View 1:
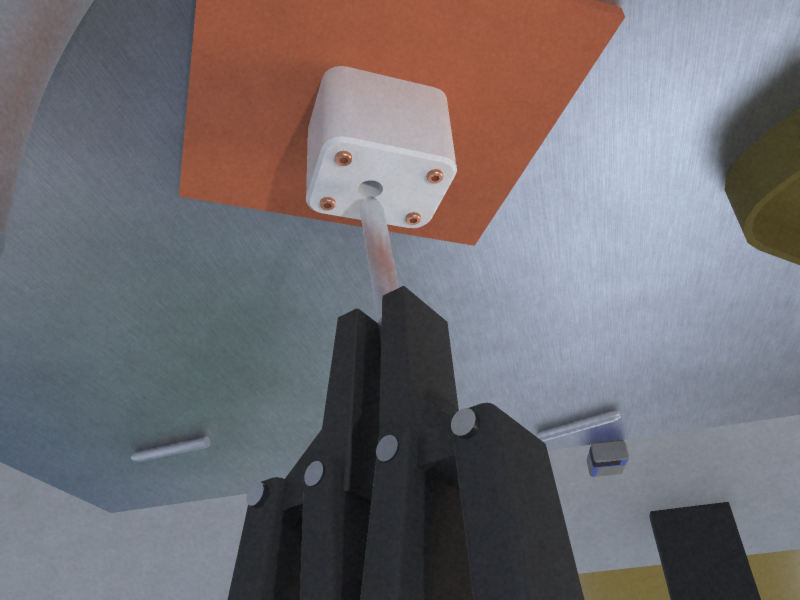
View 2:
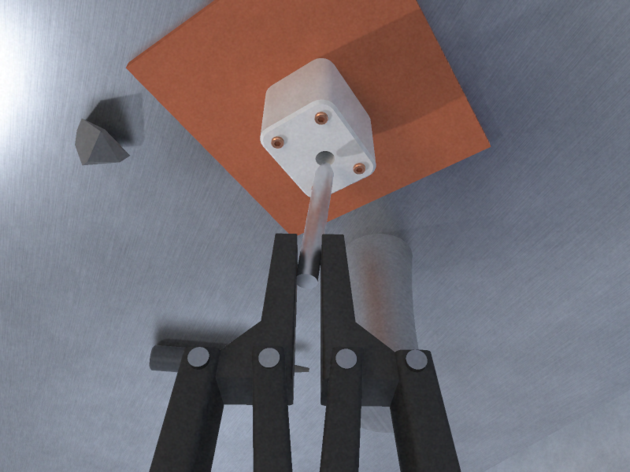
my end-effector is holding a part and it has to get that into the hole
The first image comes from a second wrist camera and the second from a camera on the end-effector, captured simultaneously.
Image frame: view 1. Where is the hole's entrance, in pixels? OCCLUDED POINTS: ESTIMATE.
(370, 189)

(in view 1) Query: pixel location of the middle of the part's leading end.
(370, 201)

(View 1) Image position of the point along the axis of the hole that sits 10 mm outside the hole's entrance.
(371, 219)

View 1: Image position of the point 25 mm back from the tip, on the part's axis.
(384, 278)

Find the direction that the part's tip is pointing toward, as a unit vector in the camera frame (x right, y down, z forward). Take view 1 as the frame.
[-0.15, -0.78, 0.61]

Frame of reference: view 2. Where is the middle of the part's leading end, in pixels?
(325, 166)

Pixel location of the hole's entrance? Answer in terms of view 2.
(325, 158)

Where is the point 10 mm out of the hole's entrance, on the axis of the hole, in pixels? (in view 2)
(325, 178)

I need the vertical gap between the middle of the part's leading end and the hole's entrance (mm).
4.2 mm

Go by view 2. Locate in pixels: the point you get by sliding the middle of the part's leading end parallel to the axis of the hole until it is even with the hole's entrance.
(325, 158)

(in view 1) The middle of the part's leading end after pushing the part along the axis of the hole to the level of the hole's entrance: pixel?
(369, 189)

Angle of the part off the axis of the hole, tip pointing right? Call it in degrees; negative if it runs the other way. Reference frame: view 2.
7

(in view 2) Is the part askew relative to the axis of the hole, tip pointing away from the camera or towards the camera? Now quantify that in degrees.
away, 1°

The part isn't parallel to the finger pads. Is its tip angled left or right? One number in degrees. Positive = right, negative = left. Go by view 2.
7

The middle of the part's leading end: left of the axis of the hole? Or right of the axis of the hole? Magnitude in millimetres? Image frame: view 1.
left, 0.2 mm

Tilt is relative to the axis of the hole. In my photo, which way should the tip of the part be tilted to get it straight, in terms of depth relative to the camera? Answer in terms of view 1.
Toward the camera

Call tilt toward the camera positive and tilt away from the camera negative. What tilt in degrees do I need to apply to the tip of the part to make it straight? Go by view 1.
+4°
